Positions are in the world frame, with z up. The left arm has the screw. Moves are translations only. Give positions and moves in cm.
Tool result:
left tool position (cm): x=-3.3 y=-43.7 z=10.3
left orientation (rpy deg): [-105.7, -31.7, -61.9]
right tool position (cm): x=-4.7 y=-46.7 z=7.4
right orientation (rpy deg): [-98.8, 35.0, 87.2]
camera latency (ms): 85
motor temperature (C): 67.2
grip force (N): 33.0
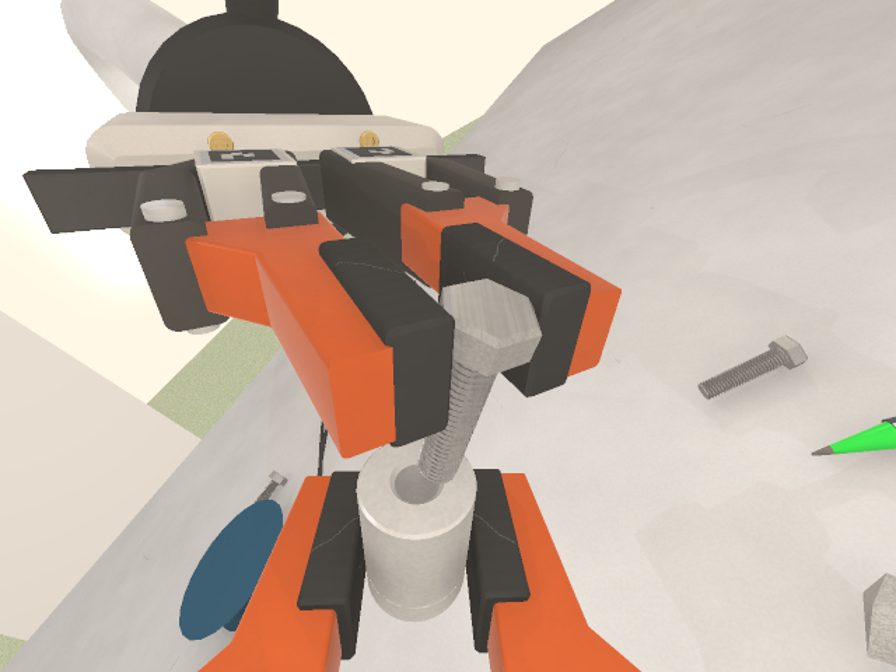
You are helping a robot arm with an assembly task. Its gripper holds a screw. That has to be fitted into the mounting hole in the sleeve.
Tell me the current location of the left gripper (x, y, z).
x=-3.3 y=-43.7 z=10.3
